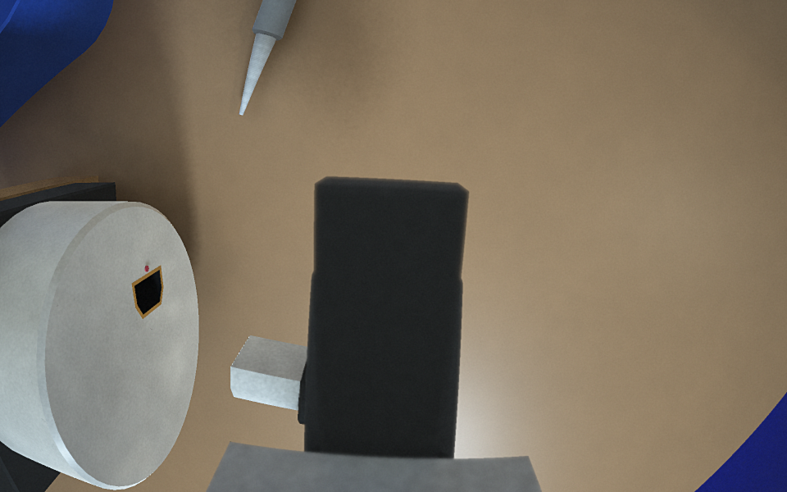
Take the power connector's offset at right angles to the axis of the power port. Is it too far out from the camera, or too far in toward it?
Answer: Too far in toward the camera, 19.8 mm.

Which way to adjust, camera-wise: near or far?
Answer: Far.

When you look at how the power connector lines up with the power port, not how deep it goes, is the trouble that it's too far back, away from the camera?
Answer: No

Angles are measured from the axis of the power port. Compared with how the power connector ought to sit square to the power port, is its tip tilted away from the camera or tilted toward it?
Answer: Toward it

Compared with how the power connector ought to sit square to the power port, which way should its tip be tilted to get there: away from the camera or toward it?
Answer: Away from the camera

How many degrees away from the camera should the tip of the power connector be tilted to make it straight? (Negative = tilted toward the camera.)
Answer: 5°

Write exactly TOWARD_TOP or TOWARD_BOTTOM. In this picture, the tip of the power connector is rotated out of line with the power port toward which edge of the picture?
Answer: TOWARD_TOP

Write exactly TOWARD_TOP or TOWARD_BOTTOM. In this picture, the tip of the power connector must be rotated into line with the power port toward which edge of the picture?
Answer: TOWARD_BOTTOM

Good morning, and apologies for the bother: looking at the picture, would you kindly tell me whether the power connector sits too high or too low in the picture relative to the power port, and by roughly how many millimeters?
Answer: Too low, by 17.3 mm
